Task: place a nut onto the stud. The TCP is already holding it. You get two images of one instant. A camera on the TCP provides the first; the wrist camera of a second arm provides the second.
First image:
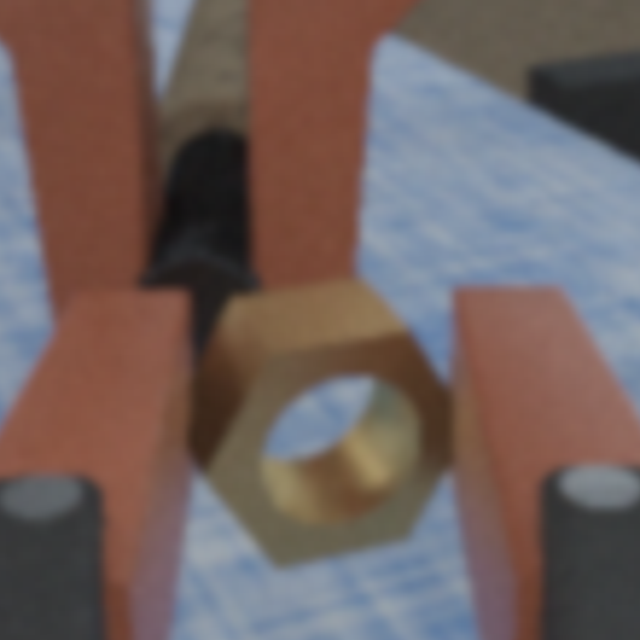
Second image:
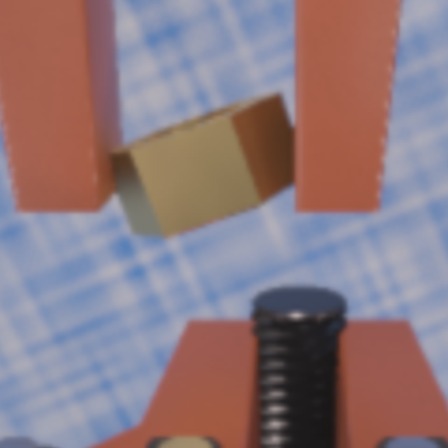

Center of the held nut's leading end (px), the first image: [300, 390]
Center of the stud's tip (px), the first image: [197, 315]
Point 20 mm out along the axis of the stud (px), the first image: [178, 426]
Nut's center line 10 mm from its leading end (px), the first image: [342, 451]
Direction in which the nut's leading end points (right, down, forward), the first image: [-0.35, -0.37, 0.86]
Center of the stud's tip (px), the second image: [299, 298]
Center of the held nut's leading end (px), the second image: [221, 206]
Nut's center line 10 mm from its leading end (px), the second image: [190, 125]
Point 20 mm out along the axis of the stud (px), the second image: [299, 130]
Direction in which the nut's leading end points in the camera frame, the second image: [0.33, 0.91, 0.27]
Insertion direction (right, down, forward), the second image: [0.00, 0.95, 0.31]
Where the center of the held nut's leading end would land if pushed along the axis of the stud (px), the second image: [223, 293]
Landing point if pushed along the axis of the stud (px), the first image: [300, 333]
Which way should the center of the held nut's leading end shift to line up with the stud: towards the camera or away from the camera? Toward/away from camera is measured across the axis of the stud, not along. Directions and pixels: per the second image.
Towards
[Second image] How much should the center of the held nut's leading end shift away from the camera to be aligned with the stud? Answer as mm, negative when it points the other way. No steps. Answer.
-2.3
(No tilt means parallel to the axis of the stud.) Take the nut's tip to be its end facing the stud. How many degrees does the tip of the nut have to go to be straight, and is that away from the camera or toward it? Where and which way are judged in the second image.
3°, away from the camera
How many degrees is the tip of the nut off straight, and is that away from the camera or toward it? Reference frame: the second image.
3°, toward the camera
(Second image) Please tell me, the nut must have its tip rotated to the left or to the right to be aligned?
To the left.
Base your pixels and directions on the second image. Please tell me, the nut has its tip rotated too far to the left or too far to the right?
Too far to the right.
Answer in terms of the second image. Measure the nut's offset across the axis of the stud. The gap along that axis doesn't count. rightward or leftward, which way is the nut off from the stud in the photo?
leftward
